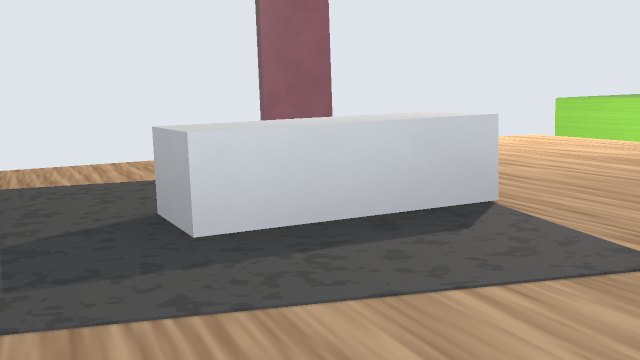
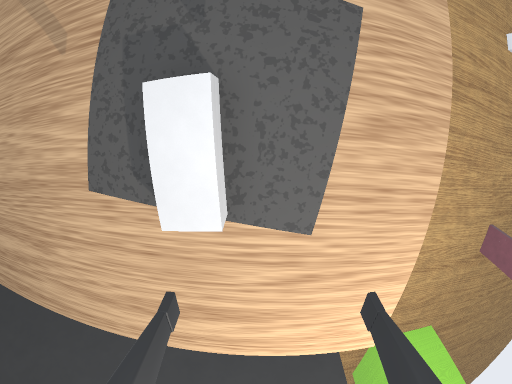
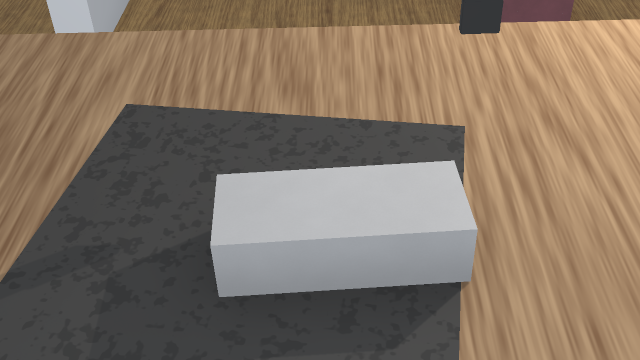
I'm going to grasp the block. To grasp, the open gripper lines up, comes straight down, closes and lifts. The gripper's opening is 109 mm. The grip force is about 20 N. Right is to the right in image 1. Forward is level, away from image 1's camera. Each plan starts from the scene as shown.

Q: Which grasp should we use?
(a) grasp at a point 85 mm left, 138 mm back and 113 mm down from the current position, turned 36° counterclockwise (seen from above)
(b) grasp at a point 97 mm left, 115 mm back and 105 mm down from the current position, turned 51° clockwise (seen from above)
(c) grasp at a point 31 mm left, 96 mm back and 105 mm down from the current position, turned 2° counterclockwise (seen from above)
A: (c)

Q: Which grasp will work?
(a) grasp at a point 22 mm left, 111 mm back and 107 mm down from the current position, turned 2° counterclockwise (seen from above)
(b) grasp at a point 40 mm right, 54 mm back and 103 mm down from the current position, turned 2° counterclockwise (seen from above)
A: (a)

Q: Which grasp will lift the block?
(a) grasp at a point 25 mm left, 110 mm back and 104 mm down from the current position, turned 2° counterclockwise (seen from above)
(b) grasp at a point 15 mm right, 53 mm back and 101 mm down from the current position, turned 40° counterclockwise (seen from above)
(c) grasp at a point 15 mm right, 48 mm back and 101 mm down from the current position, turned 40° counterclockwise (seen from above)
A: (a)

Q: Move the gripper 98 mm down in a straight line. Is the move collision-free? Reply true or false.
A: false

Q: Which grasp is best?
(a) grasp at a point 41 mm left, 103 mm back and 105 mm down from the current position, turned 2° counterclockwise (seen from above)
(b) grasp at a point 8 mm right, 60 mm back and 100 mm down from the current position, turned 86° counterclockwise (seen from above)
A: (a)

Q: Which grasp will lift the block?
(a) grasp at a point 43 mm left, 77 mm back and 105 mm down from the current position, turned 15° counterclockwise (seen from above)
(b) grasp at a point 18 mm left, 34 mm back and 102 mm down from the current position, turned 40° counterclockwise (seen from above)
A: (a)
